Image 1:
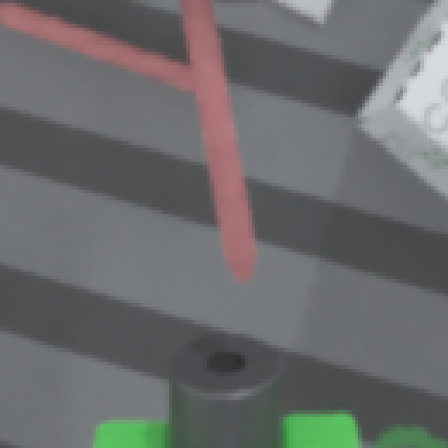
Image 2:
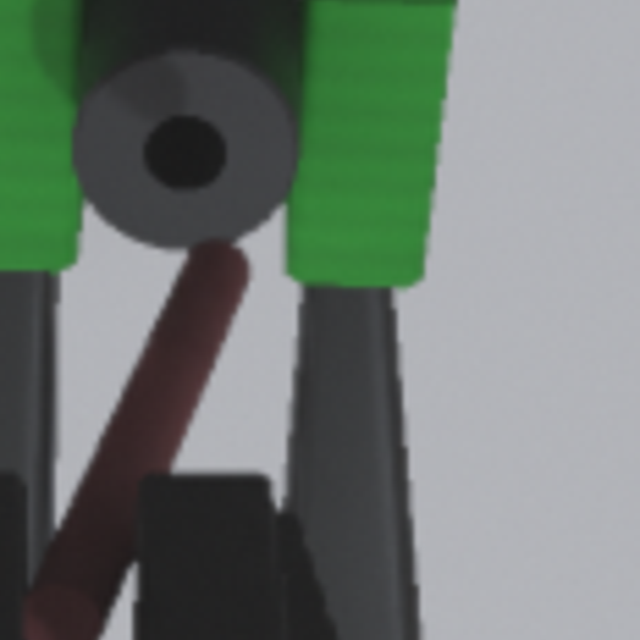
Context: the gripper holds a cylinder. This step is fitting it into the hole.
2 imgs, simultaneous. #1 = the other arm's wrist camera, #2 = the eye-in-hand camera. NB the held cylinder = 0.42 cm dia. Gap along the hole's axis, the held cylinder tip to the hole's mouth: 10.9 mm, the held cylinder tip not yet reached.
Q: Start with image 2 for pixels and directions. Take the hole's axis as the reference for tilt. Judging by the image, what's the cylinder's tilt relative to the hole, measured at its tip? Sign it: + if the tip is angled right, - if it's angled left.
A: 10°
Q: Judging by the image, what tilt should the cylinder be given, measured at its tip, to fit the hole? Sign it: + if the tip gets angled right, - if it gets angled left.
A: -10°
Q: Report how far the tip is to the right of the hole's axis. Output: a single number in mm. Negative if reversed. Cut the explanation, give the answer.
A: 3
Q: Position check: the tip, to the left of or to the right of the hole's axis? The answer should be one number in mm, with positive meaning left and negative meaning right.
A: -3
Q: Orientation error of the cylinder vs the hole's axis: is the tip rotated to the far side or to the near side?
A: far side
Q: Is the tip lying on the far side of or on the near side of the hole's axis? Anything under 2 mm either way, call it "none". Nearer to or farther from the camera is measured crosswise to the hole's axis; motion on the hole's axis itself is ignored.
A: none
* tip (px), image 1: (244, 277)
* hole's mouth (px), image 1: (224, 362)
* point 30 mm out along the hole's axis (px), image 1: (220, 122)
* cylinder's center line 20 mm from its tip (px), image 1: (216, 116)
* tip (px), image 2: (224, 253)
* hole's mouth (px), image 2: (185, 153)
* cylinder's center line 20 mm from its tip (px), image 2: (160, 399)
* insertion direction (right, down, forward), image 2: [0.07, -0.61, 0.79]
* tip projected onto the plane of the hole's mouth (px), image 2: (227, 170)
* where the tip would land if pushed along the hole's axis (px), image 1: (246, 365)
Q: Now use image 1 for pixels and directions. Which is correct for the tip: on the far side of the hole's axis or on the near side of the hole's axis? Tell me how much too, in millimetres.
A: near side, 1 mm
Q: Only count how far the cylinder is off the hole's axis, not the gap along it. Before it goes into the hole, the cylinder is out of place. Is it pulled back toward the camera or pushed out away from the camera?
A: Pulled back
